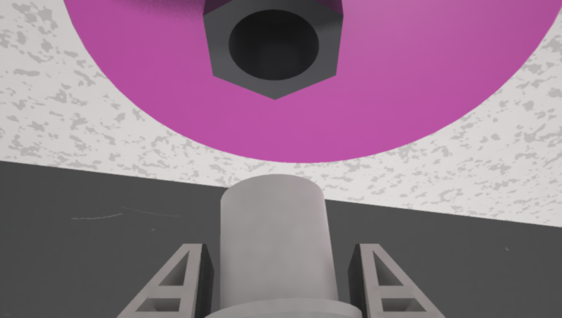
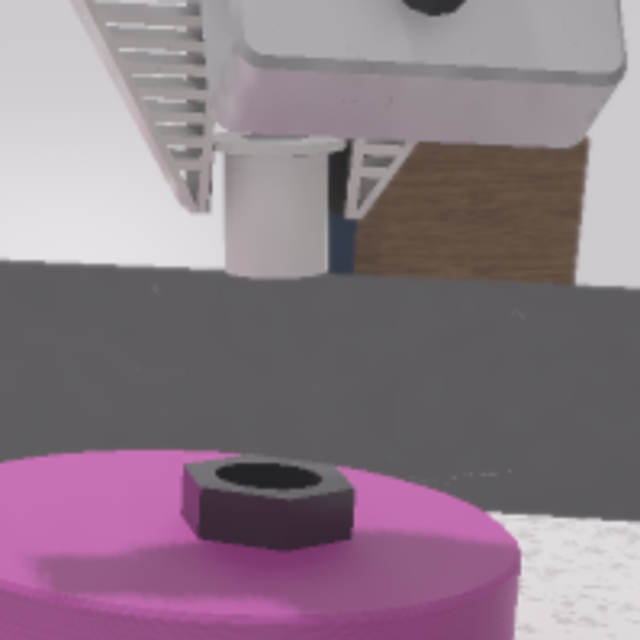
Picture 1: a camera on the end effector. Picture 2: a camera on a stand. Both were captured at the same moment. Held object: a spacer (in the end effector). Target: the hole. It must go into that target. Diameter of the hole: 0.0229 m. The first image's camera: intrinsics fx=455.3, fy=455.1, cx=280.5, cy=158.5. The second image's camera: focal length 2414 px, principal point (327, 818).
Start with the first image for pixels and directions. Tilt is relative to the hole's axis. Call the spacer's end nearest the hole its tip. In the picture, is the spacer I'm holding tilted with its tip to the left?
Yes

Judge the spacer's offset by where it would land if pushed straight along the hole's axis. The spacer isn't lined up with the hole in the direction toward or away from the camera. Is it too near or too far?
Too far

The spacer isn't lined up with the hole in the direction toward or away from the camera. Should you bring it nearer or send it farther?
Nearer
